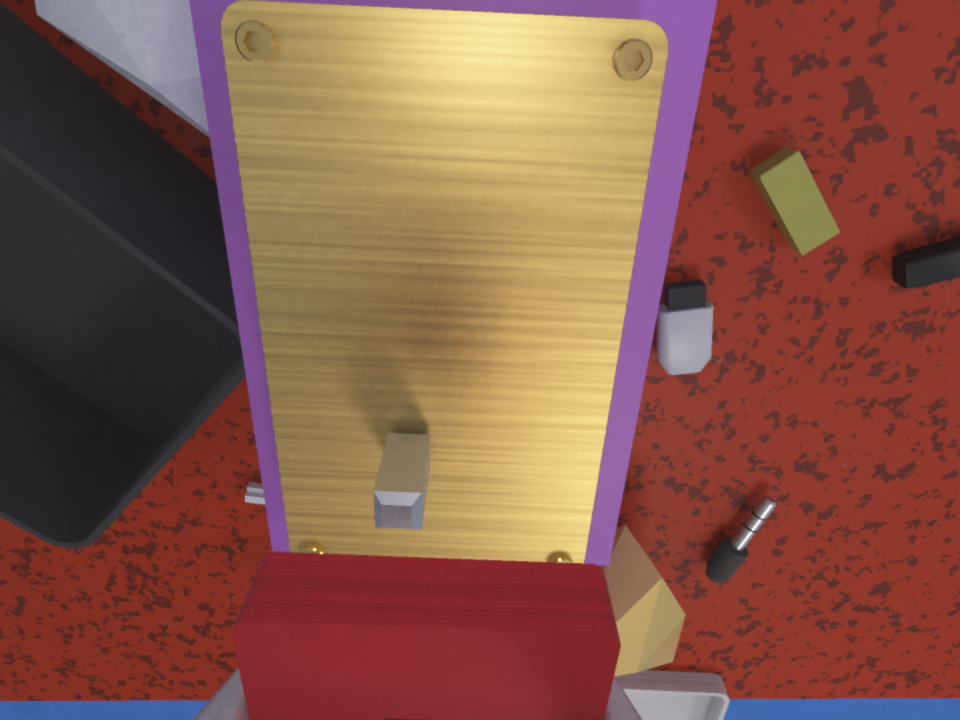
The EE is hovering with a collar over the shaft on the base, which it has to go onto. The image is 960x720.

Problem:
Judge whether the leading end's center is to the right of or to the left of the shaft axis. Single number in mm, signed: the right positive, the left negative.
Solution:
8.7

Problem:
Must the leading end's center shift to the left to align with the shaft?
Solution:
Yes

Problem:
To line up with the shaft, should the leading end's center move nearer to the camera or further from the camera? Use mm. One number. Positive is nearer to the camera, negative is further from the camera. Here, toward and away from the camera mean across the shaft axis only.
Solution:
0.3

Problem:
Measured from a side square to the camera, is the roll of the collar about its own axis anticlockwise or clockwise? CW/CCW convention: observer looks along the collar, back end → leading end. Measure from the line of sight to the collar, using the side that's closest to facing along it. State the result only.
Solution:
Anticlockwise
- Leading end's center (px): [431, 669]
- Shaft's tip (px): [396, 516]
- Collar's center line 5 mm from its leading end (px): [429, 703]
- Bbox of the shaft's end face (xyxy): [381, 504, 411, 528]
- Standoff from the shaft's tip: 28.6 mm
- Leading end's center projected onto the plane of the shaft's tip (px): [445, 524]
